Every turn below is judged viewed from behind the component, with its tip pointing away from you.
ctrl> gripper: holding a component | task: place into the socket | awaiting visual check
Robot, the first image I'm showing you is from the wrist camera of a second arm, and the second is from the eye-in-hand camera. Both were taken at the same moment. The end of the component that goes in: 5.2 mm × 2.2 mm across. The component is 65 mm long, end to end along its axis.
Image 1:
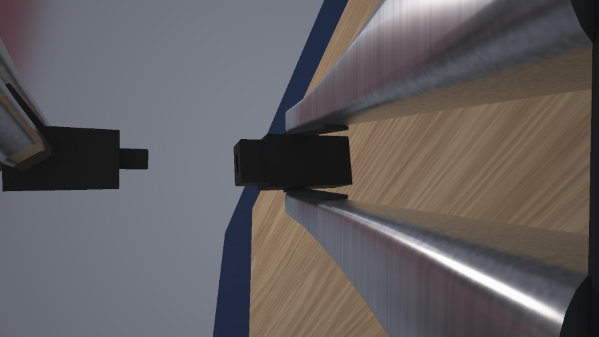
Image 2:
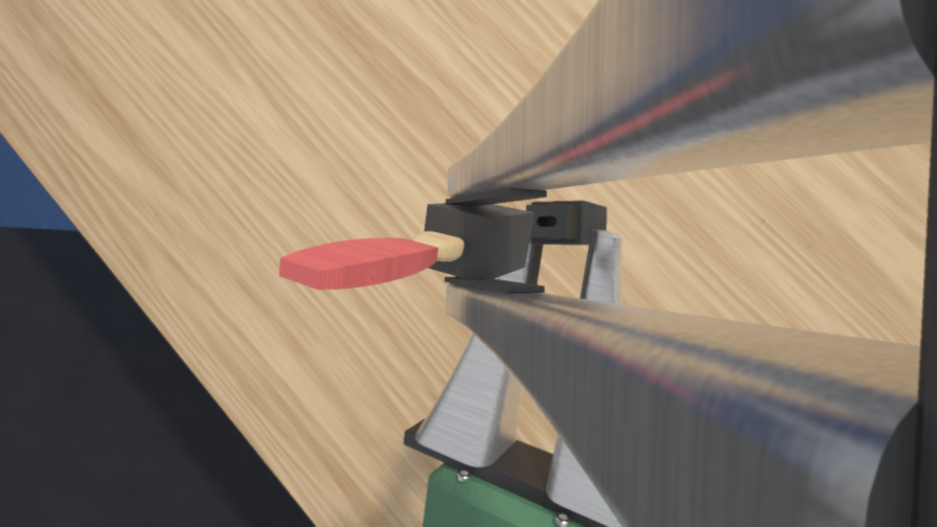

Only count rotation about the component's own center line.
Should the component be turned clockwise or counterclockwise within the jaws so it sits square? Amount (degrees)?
11.7° counterclockwise

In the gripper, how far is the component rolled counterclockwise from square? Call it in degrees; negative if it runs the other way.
-11.7

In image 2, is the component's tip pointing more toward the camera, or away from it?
away
